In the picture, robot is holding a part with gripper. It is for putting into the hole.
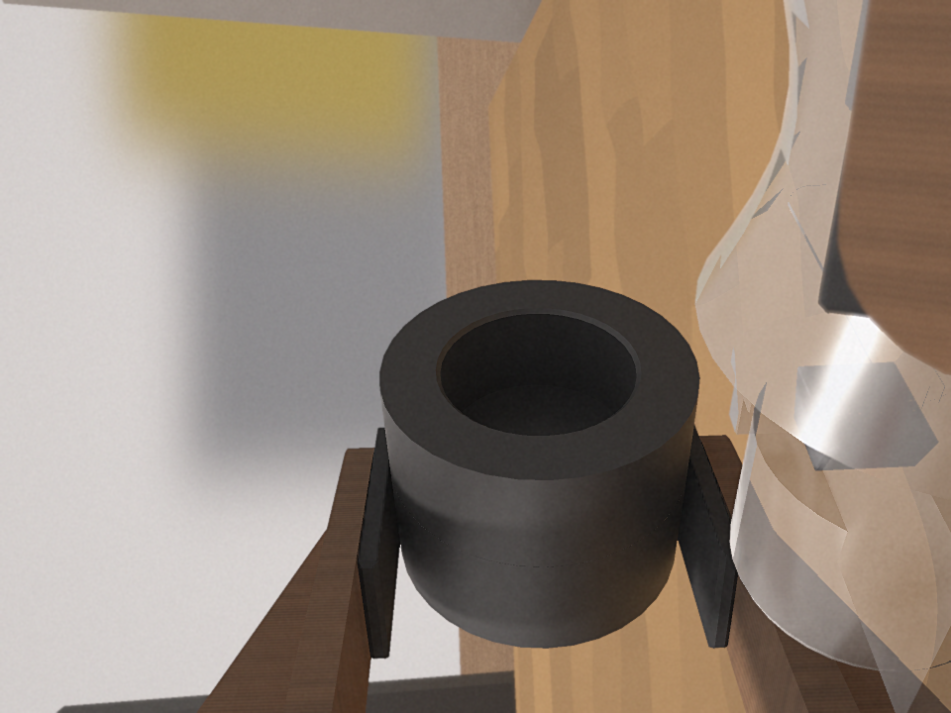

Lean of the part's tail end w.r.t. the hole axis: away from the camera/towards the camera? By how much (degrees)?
towards, 2.9°

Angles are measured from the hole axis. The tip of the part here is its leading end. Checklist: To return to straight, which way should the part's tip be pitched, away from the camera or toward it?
The tip should be pitched 2.9° toward the camera.

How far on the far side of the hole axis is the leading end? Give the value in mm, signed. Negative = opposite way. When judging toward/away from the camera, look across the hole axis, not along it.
-18.8

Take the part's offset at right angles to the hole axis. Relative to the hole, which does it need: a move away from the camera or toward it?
away
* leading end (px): [858, 561]
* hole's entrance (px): [537, 366]
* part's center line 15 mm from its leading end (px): [909, 419]
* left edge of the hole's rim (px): [444, 353]
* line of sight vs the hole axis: 51.6°
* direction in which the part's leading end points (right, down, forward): [0.05, 0.76, 0.65]

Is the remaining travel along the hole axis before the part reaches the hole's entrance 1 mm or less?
yes
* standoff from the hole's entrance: 0.6 mm
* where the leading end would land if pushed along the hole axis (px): [856, 567]
